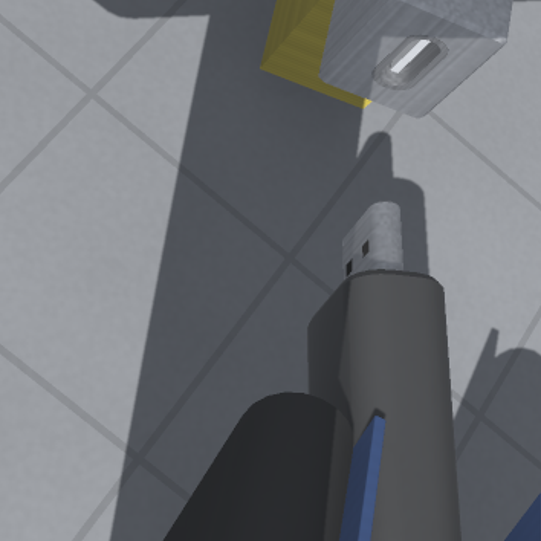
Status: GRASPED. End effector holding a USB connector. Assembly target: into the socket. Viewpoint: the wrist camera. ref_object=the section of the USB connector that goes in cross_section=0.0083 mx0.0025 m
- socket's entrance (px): [409, 63]
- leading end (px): [370, 222]
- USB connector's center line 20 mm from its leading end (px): [381, 467]
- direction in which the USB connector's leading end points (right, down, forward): [-0.09, -0.85, 0.53]
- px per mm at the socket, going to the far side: 6.2
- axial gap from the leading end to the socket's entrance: 16.1 mm
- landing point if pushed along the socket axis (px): [401, 56]
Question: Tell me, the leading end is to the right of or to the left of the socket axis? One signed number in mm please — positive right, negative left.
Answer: -0.8
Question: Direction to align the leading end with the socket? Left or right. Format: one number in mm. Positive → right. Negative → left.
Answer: 0.8
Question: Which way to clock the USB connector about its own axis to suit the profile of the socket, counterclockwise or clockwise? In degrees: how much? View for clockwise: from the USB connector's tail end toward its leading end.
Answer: clockwise, 4 degrees
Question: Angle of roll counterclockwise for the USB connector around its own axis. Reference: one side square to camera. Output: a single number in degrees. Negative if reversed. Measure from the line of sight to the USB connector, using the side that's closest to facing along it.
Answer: -22
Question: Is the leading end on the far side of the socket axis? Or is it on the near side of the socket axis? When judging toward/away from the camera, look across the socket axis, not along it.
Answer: near side
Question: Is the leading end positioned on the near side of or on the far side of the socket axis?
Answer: near side
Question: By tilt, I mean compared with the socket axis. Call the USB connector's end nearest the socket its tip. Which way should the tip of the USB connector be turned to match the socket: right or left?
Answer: Right
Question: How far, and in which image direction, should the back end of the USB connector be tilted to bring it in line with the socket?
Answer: 12° to the left
